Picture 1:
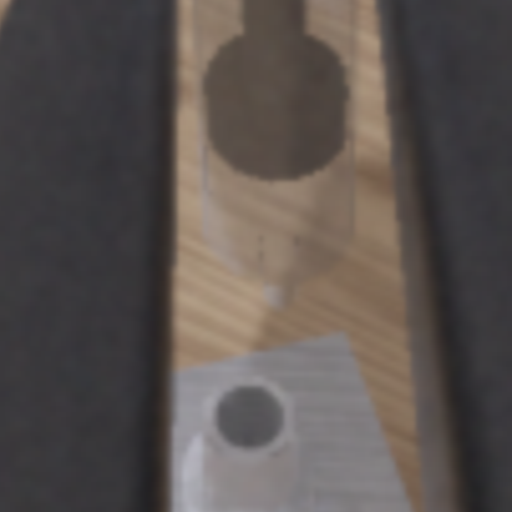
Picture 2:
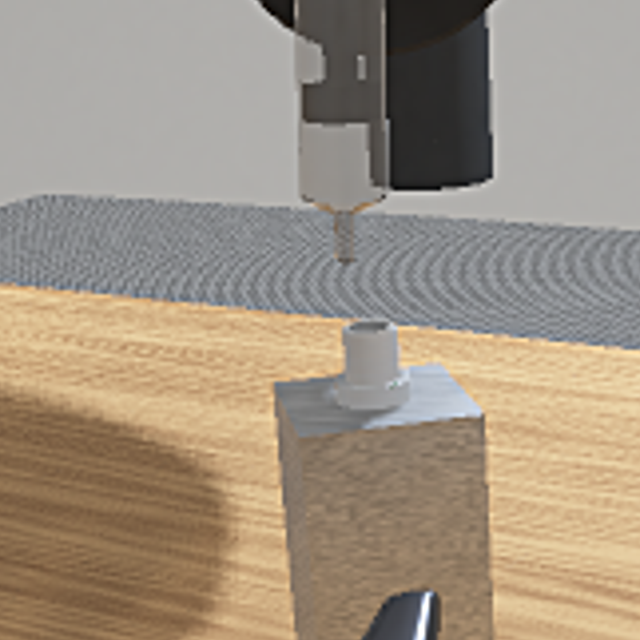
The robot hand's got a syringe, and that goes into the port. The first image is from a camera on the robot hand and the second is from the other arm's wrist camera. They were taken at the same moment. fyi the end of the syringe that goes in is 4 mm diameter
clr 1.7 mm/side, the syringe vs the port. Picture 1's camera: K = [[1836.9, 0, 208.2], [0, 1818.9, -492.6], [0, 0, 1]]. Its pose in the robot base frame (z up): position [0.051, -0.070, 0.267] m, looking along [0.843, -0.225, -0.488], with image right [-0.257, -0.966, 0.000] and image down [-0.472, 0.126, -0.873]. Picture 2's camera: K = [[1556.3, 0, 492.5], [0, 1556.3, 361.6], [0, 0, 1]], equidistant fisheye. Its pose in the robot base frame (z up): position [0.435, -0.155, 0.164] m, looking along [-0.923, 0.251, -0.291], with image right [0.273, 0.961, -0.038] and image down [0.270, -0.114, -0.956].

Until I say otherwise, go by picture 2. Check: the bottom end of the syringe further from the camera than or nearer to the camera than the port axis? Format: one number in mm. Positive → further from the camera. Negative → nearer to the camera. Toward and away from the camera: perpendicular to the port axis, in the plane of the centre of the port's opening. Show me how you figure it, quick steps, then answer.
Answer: Picture 2: tip at [346, 261], port at [369, 326]
Picture 1: tip at [279, 296], port at [249, 416]
Let g be the gap along the axis, d the offset away from picture 2's camera, and s the offset to the right in picture 2
s ≈ -3.4 mm
In picture 2 it looks 11.7 mm out along the axis: 0.96 g + 0.27 d = 11.7
In picture 1 it looks 11.3 mm out along the axis: 0.56 g - 0.82 d - 0.1 s = 11.3
Solving: g = 13.4 mm, d = -4.2 mm
=> -4.2
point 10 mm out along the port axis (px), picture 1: [250, 355]
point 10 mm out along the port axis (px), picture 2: [366, 273]
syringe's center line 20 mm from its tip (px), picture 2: [343, 149]
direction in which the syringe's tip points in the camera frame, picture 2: [0.01, 0.96, 0.29]
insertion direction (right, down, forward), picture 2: [0.04, 0.96, 0.29]
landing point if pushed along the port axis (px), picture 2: [350, 334]
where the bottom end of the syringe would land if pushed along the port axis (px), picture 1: [277, 377]
